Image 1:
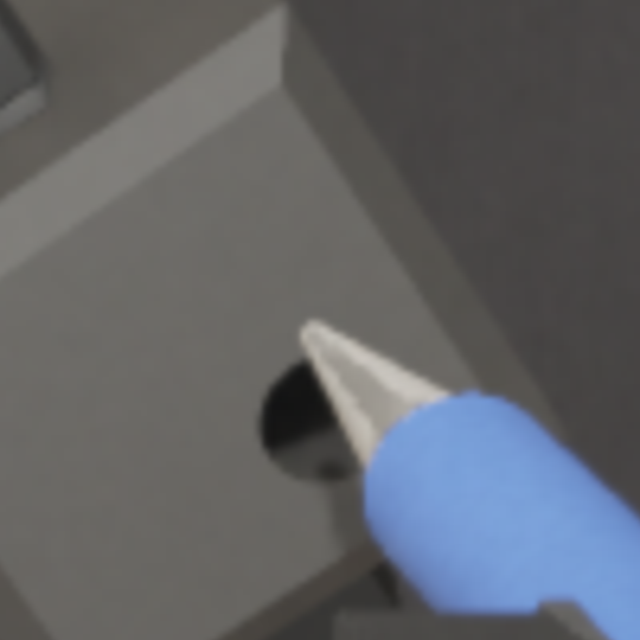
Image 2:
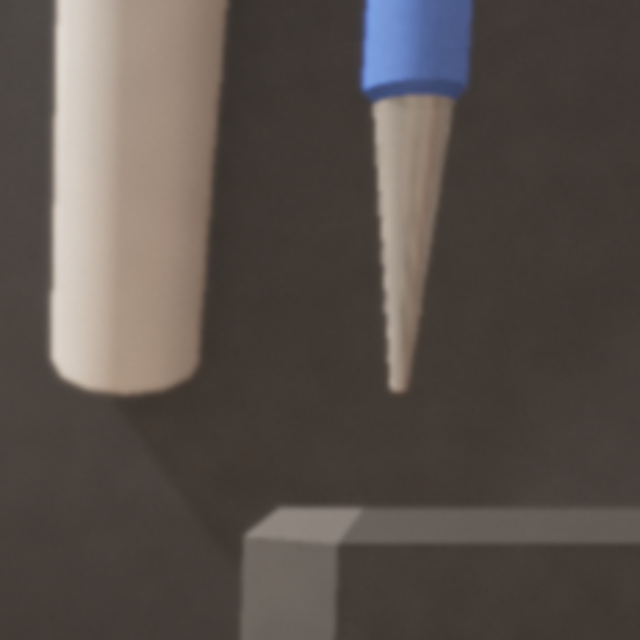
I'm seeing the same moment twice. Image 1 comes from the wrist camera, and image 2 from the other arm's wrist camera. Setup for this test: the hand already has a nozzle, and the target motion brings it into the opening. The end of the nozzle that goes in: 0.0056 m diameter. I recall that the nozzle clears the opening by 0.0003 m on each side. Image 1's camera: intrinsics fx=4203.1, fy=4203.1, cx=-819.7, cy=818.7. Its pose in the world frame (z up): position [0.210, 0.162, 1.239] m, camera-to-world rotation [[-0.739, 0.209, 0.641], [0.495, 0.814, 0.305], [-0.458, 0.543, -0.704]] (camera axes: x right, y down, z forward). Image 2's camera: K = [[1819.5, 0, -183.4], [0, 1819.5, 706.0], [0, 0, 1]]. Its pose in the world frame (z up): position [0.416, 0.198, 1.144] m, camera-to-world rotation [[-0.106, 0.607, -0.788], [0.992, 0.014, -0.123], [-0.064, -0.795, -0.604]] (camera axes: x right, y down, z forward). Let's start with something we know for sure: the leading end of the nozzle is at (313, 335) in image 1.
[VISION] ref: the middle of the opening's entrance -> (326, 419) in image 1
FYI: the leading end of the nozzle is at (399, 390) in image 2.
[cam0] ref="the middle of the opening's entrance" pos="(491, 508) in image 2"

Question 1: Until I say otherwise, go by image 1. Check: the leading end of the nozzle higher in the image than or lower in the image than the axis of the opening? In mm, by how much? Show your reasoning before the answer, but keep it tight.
Tip at (313, 335), opening at (326, 419)
Gap along the axis ≈ 8.9 mm
Pushed straight in, it lands at (266, 285)
Its miss has a component of 133.7 px up in the image
Scale that way ≈ 21.39 px/mm
Offset = 133.7 / 21.39 = 6.3 mm
So: Higher, 6.3 mm
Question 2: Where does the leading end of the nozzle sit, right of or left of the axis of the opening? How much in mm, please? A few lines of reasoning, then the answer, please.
Tip at (313, 335), opening at (326, 419)
Gap along the axis ≈ 8.9 mm
Pushed straight in, it lands at (266, 285)
Its miss has a component of 73.2 px left
Scale that way ≈ 21.93 px/mm
Offset = 73.2 / 21.93 = 3.3 mm
So: Left, 3.3 mm
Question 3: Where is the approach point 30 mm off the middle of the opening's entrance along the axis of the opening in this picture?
(512, 624)
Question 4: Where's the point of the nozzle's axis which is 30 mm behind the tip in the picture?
(518, 548)
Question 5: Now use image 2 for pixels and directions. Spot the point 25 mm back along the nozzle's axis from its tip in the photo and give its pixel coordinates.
(416, 53)
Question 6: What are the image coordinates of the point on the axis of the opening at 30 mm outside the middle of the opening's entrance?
(507, 104)
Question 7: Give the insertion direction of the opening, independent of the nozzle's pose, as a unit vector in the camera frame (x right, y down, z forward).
[0.00, 0.99, 0.11]
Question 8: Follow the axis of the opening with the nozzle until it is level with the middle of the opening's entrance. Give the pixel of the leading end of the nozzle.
(395, 508)
